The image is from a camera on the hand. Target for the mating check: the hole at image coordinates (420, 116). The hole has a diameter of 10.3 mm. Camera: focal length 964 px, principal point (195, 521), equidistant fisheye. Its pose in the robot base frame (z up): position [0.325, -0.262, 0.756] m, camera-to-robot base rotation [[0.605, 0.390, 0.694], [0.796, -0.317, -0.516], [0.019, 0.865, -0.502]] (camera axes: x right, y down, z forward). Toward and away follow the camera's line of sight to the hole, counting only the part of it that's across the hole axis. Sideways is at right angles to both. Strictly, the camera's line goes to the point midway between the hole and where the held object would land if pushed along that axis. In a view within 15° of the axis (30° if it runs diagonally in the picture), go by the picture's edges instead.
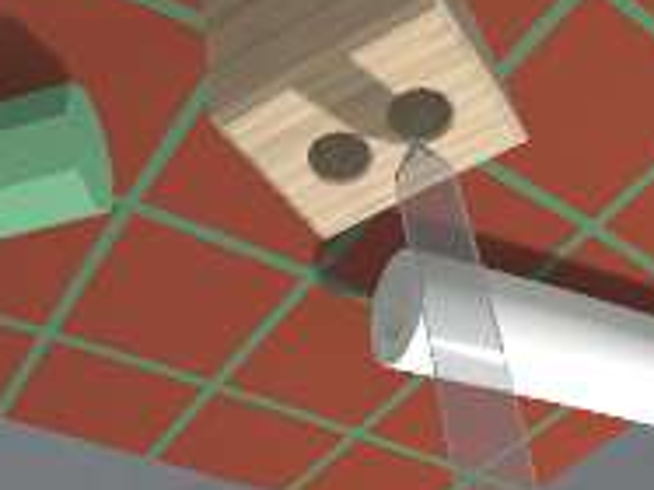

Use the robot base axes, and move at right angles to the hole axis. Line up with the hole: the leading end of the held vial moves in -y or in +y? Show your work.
Move right ≈ 2.1 mm, along [0.26, 0.97, 0.00]
Move away from the camera ≈ -5.1 mm, along [0.97, -0.26, 0.00]
y: 2.1 × 0.97 + -5.1 × -0.26 = 3.4 mm
Answer: +y
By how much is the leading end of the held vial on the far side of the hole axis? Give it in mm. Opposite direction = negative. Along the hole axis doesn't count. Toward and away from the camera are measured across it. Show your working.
Tip at (416, 147), hole at (420, 116)
Gap along the axis ≈ 1.1 mm
Pushed straight in, it lands at (414, 143)
Its miss has a component of 24.7 px away from the camera
Scale that way ≈ 4.82 px/mm
Offset = 24.7 / 4.82 = 5.1 mm
Answer: 5.1
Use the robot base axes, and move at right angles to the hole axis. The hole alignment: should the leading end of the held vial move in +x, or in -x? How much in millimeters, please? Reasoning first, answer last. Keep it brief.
Move right ≈ 2.1 mm, along [0.26, 0.97, 0.00]
Move away from the camera ≈ -5.1 mm, along [0.97, -0.26, 0.00]
x: 2.1 × 0.26 + -5.1 × 0.97 = -4.4 mm
Answer: -x, 4.4 mm
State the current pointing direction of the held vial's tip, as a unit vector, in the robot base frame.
[0.04, 0.00, -1.00]
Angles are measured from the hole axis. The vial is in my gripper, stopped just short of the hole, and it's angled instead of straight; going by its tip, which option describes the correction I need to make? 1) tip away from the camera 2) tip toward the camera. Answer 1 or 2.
2
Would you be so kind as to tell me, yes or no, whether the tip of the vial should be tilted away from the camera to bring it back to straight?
No
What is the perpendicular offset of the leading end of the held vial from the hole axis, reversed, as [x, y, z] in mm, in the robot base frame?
[-4.4, 3.3, 0.0]
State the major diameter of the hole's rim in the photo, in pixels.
64 px
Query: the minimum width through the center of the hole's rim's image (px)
50 px
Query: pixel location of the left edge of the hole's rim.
(389, 124)
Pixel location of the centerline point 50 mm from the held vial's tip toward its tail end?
(473, 381)
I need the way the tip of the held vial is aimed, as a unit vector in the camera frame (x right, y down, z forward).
[0.00, -0.85, 0.53]
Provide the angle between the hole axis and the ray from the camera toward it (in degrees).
38°
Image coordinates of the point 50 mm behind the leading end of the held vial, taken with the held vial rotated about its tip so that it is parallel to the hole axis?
(479, 390)
